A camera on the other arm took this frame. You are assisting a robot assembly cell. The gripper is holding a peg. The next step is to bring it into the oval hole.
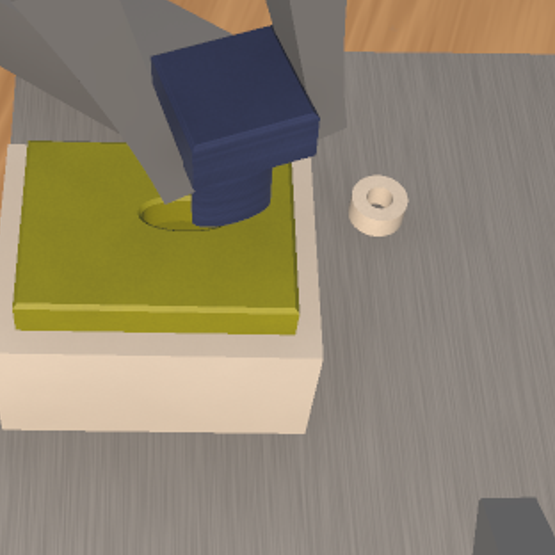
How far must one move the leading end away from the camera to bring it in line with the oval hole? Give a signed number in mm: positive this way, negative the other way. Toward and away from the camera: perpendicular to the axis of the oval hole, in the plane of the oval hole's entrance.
5.3
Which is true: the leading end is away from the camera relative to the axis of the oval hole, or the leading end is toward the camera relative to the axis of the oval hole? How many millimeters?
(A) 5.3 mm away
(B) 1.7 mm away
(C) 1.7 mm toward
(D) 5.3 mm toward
D
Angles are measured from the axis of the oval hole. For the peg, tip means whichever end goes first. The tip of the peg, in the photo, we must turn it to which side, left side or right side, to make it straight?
left
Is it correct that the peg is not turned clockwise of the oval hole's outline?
Yes
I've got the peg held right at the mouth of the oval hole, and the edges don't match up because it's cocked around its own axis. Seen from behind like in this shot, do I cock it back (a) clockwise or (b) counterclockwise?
a
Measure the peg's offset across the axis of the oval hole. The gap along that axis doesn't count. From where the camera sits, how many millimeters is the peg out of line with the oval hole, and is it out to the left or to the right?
10.8 mm, to the right
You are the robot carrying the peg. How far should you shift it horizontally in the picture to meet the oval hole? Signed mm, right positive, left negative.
-10.8 mm
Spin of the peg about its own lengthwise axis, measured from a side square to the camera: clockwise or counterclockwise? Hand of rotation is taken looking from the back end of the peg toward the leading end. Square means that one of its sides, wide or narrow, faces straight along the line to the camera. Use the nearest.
counterclockwise
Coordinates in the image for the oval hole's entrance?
(185, 213)
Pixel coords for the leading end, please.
(231, 211)
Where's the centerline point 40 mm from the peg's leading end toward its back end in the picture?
(233, 98)
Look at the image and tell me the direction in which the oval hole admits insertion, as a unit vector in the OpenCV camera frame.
[-0.05, 0.54, 0.84]
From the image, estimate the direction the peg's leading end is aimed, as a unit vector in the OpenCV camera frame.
[0.00, 0.54, 0.84]
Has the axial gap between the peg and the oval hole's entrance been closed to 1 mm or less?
no
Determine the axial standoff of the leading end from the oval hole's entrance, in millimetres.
9.8 mm
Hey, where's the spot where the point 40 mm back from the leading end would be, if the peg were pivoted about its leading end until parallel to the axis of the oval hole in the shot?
(242, 98)
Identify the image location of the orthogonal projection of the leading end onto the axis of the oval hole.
(186, 189)
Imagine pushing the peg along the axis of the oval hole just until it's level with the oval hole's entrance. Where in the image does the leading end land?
(229, 234)
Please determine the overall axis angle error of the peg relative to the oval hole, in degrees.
3°
